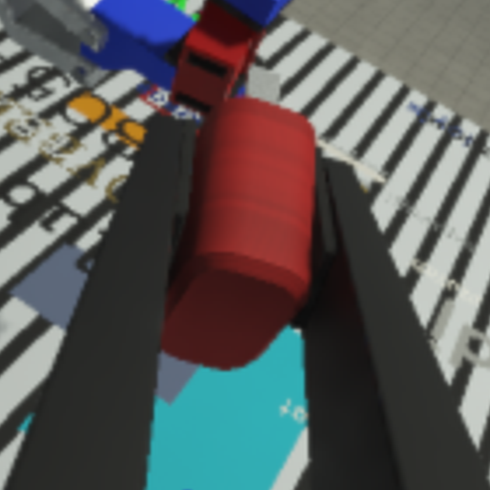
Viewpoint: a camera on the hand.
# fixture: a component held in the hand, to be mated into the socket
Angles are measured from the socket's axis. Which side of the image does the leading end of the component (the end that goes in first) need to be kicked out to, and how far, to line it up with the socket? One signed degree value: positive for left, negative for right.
-12°

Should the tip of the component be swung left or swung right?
It should be swung right.

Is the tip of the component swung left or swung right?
It's swung left.

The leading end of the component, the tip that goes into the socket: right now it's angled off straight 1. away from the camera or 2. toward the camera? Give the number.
1

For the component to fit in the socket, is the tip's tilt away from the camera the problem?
Yes

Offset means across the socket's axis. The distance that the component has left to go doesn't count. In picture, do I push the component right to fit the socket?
No

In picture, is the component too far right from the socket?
Yes

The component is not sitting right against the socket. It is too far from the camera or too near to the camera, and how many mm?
Too near to the camera, by 7.1 mm.

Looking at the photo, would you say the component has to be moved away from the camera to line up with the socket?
Yes
